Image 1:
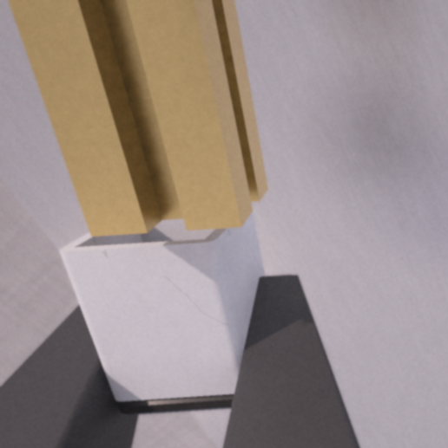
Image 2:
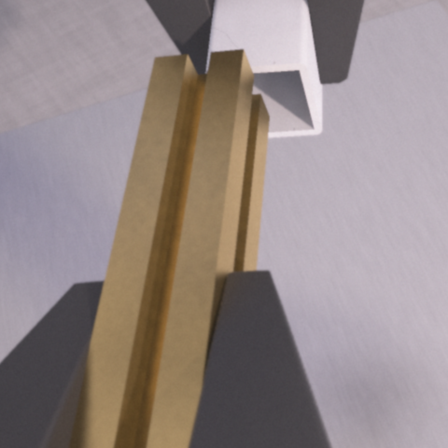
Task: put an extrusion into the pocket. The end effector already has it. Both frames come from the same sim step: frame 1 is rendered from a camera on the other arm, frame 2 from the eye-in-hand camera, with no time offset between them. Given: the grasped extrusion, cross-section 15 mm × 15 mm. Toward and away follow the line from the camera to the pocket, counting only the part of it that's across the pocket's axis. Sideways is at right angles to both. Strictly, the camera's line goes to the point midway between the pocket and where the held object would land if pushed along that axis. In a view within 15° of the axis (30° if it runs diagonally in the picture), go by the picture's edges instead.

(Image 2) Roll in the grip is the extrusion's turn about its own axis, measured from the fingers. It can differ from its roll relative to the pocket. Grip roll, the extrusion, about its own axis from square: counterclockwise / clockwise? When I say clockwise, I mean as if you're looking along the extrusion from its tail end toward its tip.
Counterclockwise
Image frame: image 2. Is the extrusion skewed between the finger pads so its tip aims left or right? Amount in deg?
1° right
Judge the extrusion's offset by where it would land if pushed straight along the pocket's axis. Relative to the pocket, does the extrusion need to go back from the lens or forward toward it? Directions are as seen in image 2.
Back from the lens, 5.3 mm.
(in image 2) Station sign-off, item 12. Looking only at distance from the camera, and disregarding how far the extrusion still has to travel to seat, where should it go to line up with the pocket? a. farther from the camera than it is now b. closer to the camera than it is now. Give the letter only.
a
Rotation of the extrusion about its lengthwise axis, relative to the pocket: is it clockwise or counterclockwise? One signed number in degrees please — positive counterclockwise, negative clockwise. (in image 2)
2
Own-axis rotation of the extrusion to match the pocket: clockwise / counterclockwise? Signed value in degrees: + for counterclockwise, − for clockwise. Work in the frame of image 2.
-2
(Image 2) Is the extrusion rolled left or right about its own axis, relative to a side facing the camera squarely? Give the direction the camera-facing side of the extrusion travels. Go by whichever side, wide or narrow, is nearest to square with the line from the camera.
Left
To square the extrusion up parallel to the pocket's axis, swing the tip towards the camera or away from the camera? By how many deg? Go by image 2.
2° towards
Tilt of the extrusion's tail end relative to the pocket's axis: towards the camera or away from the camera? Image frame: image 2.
Towards
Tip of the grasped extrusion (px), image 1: [190, 210]
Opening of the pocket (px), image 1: [165, 224]
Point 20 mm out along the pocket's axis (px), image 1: [118, 55]
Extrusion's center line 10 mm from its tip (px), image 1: [166, 117]
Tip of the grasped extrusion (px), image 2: [216, 88]
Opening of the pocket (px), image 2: [267, 104]
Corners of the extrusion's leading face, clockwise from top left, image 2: [154, 57], [243, 48], [269, 116], [191, 123]
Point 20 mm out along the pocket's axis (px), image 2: [262, 189]
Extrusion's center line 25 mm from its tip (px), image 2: [198, 203]
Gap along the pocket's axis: 3.6 mm
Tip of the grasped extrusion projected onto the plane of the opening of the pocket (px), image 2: [217, 73]
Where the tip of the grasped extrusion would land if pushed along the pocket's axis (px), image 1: [197, 240]
